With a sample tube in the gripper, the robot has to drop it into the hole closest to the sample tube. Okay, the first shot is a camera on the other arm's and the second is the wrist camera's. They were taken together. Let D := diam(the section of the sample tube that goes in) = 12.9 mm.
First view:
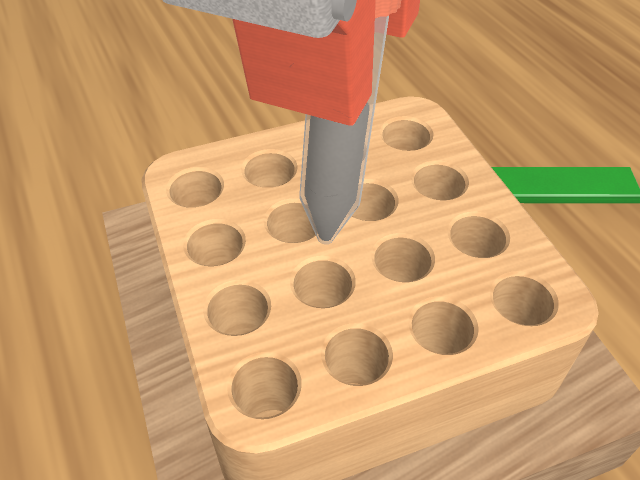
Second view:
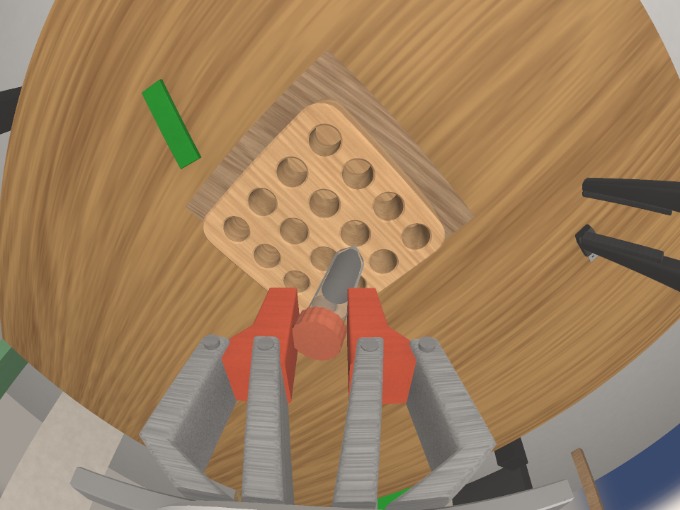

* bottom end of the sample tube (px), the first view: [325, 239]
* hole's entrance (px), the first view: [322, 281]
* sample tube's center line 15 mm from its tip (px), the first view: [331, 184]
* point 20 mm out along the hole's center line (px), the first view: [322, 224]
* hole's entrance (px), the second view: [354, 235]
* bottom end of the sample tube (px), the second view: [354, 249]
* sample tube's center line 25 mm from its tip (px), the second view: [341, 279]
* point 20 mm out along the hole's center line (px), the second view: [354, 255]
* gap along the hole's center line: 15.1 mm
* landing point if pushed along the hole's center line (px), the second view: [354, 234]
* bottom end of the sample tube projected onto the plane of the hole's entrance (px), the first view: [325, 280]
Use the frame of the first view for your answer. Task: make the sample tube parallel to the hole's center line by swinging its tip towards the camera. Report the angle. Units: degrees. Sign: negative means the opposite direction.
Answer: -9
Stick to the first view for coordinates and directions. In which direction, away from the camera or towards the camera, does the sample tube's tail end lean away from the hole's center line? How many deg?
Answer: 9 degrees away
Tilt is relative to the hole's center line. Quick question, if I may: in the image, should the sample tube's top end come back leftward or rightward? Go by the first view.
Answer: It should come back 5° leftward.
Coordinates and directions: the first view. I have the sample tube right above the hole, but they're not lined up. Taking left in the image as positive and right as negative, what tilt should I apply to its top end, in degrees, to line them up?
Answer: 5°
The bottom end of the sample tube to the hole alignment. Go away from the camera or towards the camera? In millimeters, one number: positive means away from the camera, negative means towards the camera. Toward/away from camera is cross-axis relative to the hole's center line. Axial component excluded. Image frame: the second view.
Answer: +0.5
